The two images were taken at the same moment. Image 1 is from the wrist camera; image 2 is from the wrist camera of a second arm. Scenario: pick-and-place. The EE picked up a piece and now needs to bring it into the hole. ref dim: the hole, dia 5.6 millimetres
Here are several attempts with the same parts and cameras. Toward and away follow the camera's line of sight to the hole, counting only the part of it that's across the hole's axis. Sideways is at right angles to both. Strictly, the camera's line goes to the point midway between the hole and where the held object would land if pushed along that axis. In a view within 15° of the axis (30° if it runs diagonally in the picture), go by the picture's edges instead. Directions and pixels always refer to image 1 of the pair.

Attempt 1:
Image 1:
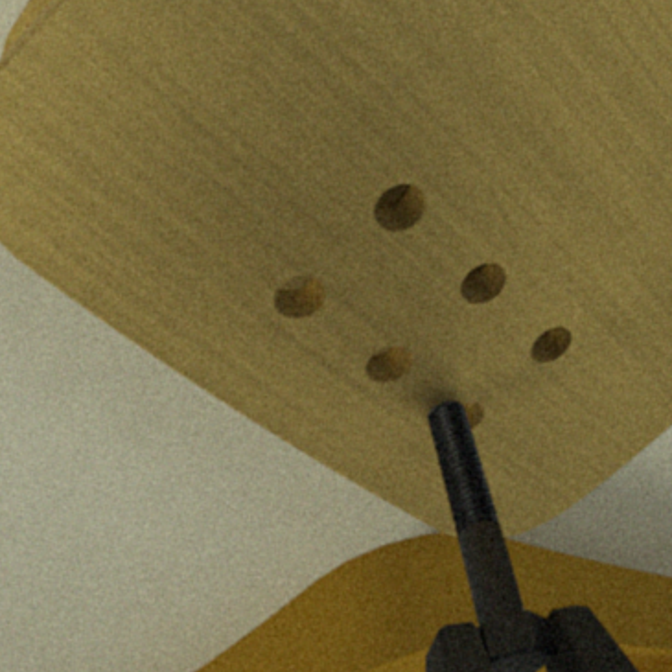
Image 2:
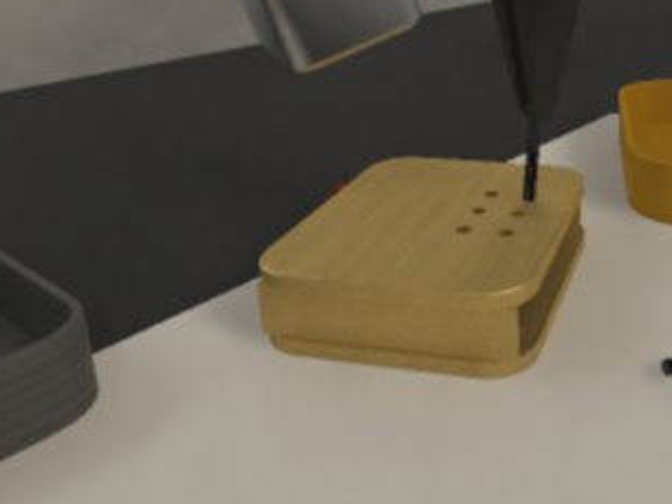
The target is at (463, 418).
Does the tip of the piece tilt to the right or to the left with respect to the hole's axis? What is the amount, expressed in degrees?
Right, 5.9°
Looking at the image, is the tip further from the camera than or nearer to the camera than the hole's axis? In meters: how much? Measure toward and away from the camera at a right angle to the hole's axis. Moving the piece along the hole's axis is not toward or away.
Nearer, 0.003 m
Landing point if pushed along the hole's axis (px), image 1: (444, 410)

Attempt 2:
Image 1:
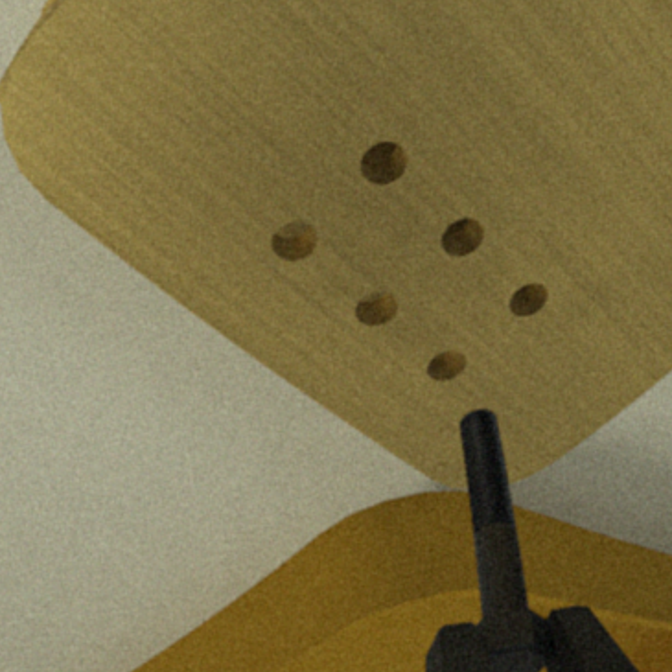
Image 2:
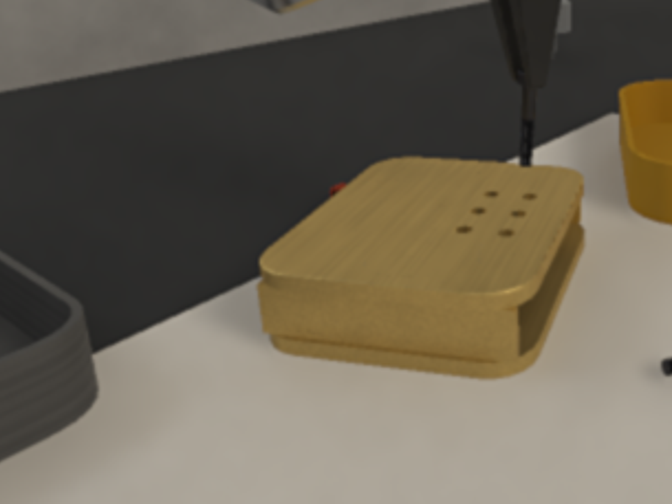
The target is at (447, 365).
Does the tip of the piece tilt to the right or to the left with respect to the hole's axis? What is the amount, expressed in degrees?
Right, 8.0°
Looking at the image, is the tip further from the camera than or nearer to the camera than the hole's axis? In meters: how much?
0.000 m
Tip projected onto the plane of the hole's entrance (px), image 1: (454, 361)

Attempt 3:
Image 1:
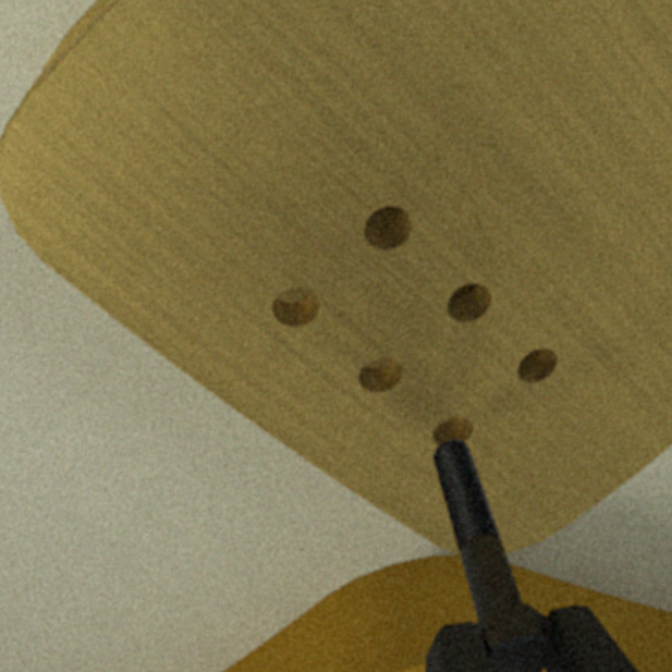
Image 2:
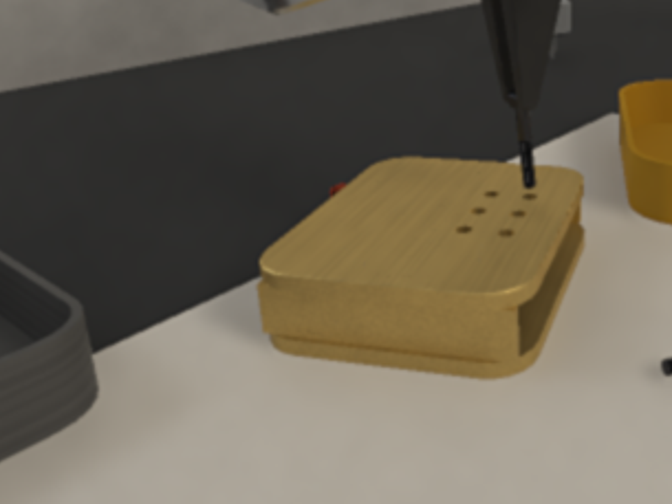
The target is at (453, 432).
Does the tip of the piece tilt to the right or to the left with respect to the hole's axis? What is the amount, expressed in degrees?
Right, 0.4°
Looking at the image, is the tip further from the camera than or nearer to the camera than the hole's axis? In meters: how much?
Nearer, 0.001 m
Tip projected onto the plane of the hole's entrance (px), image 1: (442, 429)

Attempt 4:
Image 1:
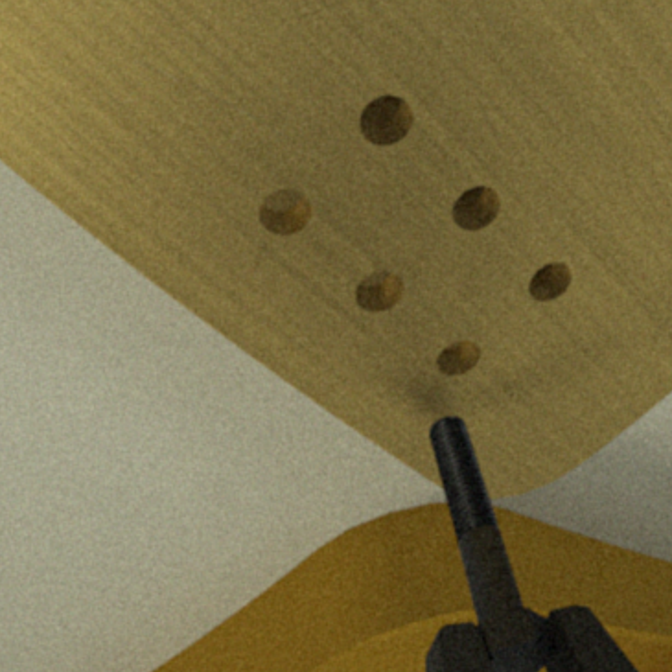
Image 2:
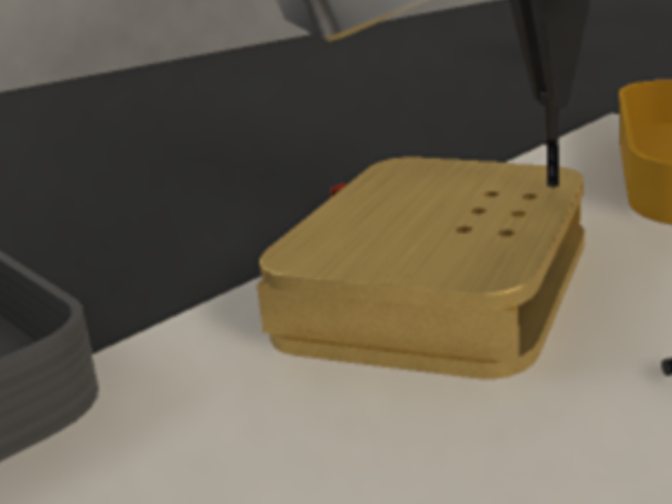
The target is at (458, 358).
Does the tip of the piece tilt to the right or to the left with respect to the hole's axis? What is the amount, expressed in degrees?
Right, 1.7°
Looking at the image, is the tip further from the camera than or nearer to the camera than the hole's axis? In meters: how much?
Further, 0.009 m
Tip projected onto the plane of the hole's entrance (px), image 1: (442, 416)

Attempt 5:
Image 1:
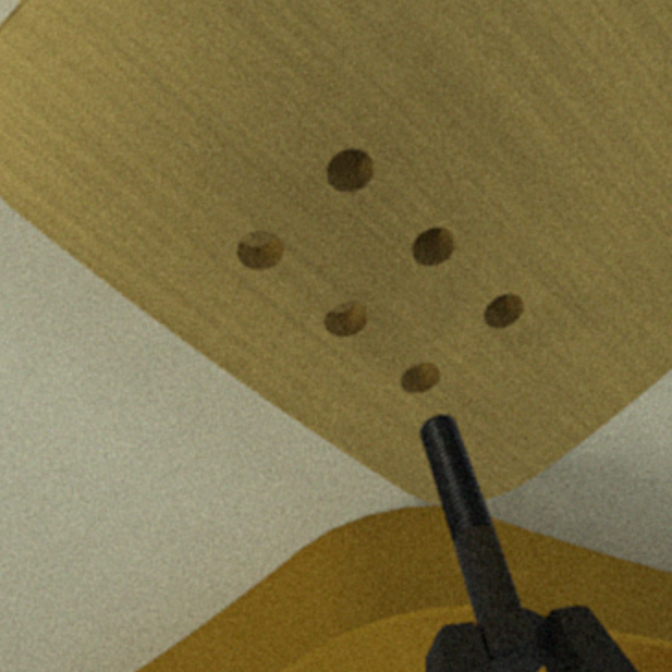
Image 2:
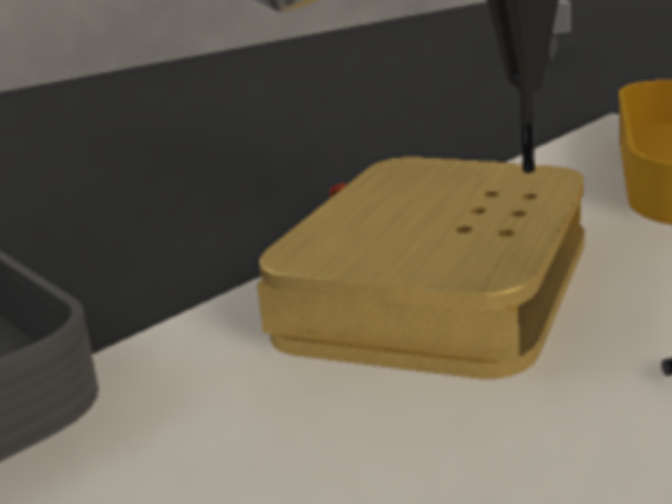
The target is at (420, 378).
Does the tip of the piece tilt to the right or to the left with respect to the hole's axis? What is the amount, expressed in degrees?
0.0°
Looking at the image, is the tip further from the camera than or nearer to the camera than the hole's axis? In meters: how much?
0.000 m
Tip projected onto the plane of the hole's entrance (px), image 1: (420, 378)
